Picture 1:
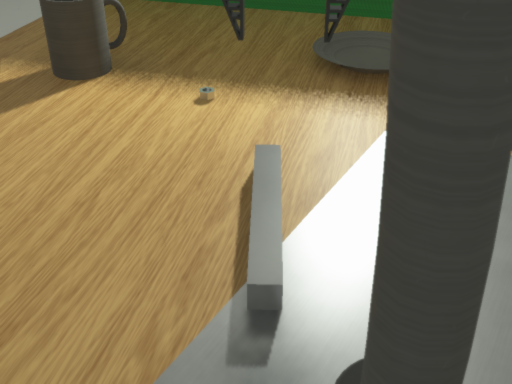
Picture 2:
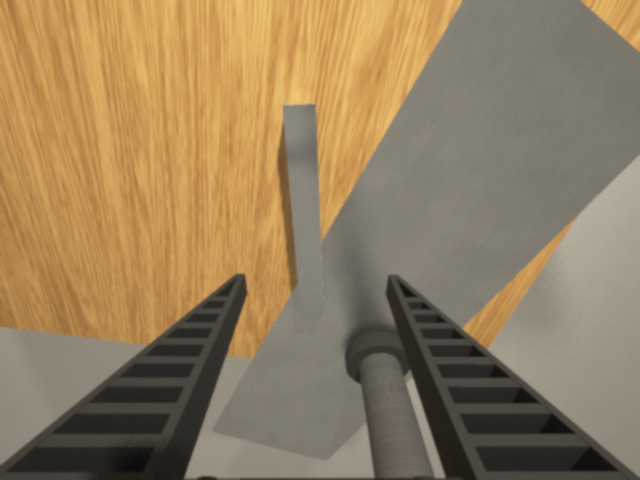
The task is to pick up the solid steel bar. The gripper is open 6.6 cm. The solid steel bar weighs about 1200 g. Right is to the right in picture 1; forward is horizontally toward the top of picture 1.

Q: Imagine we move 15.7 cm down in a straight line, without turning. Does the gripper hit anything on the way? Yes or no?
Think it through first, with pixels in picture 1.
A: Path of the gripper's tip: (283, 39) to (279, 198)
Height above the table: 16.3 cm to 0.6 cm
Nothing is in the way.
Answer: No
